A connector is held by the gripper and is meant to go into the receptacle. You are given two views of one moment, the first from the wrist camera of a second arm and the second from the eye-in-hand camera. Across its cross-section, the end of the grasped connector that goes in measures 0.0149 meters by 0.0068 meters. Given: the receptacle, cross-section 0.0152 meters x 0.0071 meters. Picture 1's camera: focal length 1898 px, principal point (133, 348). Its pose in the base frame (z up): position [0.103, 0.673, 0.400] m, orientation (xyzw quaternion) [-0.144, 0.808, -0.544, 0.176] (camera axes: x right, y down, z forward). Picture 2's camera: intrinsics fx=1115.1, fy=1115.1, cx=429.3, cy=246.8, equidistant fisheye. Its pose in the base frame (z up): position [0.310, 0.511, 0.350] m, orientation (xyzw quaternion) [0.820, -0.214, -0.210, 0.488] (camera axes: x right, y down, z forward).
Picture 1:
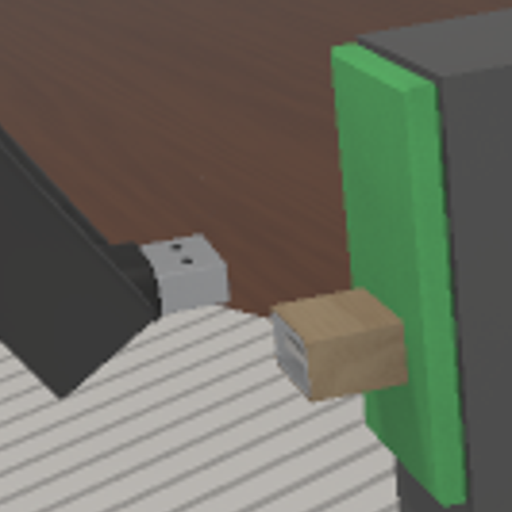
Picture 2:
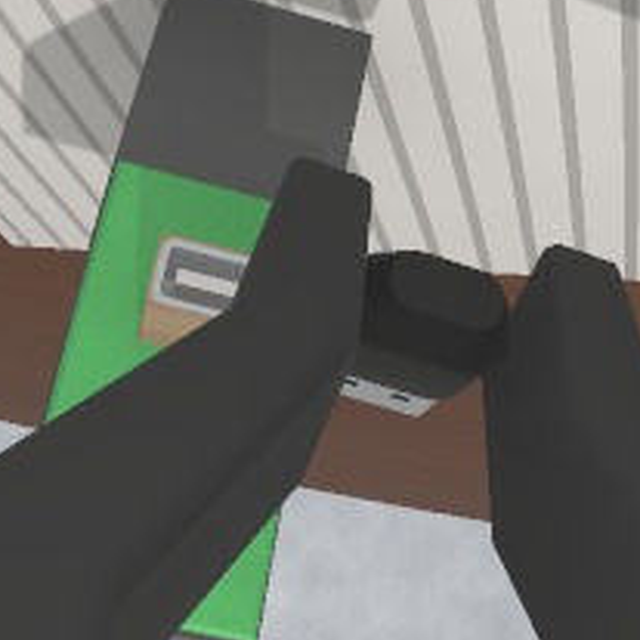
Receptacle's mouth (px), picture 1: (290, 353)
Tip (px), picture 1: (216, 267)
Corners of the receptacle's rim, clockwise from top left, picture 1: (274, 317), (303, 347), (308, 391), (278, 359)
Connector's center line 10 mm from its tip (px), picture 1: (155, 279)
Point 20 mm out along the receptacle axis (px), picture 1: (163, 379)
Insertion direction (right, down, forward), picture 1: [0.97, -0.19, 0.16]
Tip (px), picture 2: (368, 376)
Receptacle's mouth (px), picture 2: (222, 284)
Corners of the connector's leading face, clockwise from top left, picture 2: (318, 333), (430, 368), (419, 418), (305, 383)
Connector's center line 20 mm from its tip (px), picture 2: (416, 324)
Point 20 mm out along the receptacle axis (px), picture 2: (246, 222)
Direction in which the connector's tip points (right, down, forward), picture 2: [-0.31, 0.38, 0.87]
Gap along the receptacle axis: 5 mm
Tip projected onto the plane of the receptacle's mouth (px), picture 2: (358, 387)
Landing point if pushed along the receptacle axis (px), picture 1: (248, 261)
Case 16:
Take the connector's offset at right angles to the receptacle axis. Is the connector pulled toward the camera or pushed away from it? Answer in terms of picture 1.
pushed
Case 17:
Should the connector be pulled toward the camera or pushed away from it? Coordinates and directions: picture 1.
pulled
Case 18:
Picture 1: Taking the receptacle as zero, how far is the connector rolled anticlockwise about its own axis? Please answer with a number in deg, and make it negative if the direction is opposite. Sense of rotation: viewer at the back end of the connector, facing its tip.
-4
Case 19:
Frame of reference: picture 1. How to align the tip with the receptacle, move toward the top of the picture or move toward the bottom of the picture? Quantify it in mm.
16 mm down
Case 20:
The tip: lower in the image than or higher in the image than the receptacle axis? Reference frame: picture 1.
Higher
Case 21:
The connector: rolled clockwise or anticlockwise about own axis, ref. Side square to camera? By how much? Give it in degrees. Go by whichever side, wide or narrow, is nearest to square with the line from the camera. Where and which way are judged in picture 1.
22 degrees clockwise
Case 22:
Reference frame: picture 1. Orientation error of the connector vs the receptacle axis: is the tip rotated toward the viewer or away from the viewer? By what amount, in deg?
0 degrees
